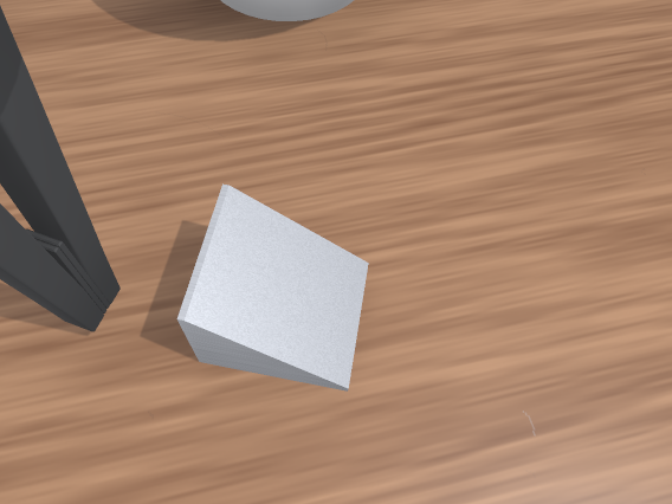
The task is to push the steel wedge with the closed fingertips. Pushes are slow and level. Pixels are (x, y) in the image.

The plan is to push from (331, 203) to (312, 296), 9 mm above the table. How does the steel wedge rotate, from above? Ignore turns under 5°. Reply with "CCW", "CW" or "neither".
CW
